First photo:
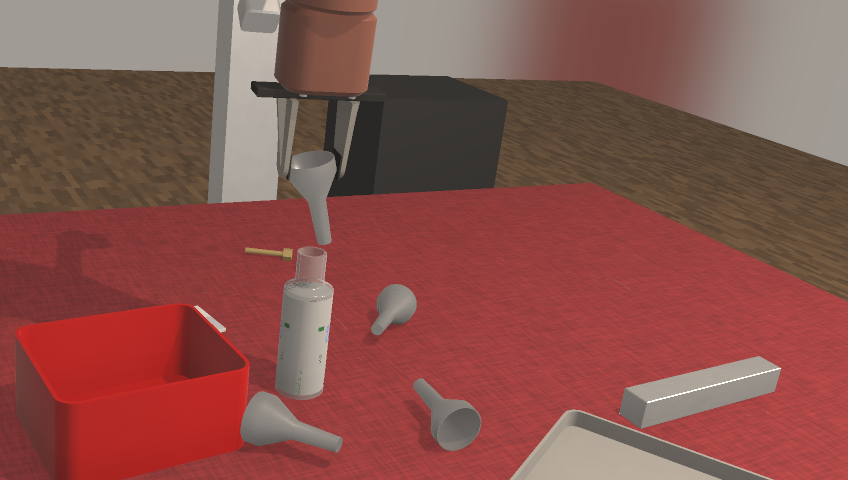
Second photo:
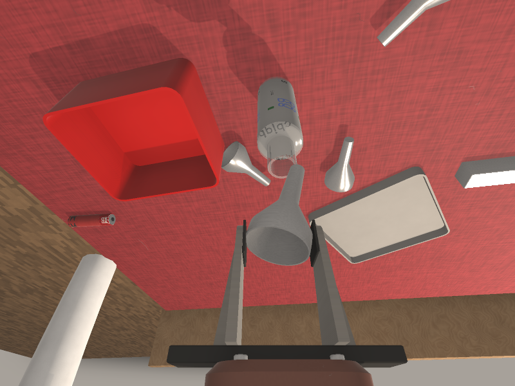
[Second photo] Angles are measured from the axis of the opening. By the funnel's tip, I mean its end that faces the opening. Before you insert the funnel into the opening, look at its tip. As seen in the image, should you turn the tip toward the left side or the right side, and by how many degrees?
The left side, 15 degrees

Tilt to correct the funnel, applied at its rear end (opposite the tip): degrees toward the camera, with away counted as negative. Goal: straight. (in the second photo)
-3°

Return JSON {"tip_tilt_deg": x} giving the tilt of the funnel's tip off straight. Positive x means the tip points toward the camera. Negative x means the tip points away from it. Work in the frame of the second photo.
{"tip_tilt_deg": -3}

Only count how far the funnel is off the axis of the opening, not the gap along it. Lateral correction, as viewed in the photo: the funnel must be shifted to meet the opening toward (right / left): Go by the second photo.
Left

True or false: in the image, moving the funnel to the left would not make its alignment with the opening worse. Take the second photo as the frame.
True
